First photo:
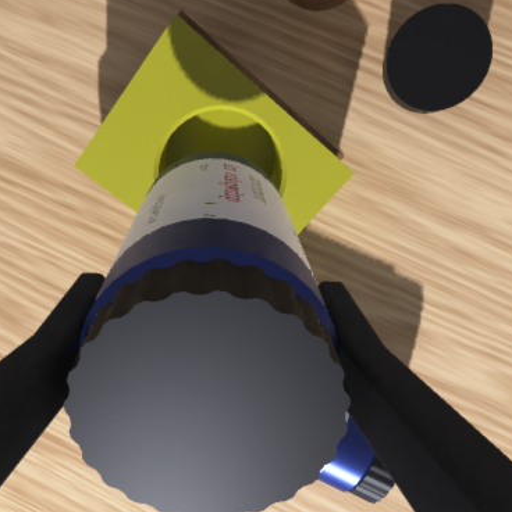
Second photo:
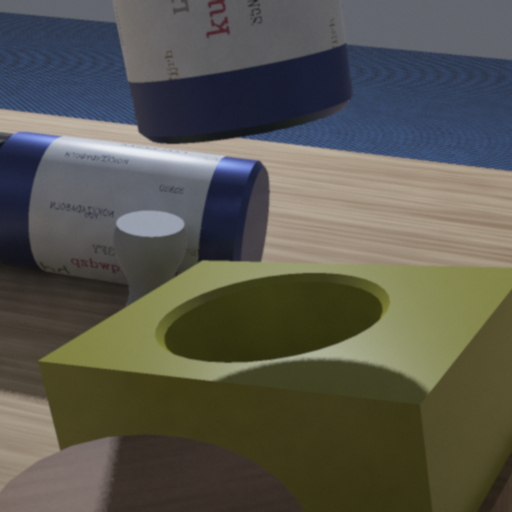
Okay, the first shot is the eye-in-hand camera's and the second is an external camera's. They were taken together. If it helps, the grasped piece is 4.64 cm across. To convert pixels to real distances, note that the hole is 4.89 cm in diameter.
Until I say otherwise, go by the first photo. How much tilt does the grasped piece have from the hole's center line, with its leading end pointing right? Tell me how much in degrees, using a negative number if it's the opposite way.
0

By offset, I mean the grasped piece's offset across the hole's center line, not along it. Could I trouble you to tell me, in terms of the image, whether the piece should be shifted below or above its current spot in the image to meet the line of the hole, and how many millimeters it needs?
Above, 6.1 mm

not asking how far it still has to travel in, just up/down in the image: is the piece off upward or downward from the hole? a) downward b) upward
a

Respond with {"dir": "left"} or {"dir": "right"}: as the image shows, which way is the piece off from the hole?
{"dir": "left"}

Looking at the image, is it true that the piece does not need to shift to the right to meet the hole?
No

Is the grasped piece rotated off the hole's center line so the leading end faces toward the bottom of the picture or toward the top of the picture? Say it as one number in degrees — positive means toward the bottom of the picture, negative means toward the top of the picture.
0

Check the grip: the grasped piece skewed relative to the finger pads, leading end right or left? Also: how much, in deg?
0 deg
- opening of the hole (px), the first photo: [220, 176]
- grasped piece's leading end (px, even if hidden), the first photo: [213, 223]
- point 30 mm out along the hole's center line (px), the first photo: [220, 195]
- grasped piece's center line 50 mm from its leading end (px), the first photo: [211, 287]
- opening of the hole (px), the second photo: [270, 312]
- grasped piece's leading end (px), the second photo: [246, 121]
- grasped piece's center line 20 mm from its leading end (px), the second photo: [230, 26]
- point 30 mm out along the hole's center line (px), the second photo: [249, 182]
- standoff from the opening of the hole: 42.0 mm
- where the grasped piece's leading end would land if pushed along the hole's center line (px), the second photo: [275, 302]
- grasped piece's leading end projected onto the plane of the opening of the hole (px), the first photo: [214, 191]
